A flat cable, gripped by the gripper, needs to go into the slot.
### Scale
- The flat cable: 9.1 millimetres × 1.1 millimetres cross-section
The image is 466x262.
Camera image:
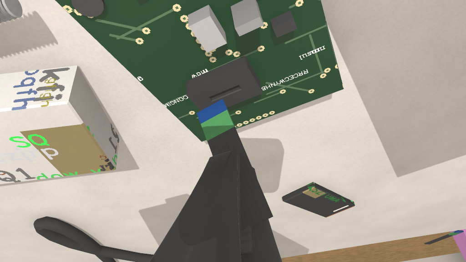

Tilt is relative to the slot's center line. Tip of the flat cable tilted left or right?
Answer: Left
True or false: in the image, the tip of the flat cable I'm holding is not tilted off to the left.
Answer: False
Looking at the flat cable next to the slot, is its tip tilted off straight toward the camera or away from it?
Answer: Its tip is tilted off toward the camera.
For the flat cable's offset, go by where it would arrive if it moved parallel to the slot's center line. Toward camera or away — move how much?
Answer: 3.2 mm toward the camera.
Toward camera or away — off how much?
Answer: 3.2 mm away from the camera.
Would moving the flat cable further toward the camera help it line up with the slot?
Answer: Yes
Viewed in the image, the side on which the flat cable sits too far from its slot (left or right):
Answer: Left
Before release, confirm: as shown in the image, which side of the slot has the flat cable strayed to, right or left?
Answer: Left
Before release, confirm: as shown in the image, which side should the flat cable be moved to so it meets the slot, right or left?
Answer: Right
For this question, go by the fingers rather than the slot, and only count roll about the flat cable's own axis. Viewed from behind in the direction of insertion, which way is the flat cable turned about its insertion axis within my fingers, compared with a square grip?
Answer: Clockwise
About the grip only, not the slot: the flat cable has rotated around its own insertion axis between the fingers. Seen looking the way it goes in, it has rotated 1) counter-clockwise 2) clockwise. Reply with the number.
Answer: 2
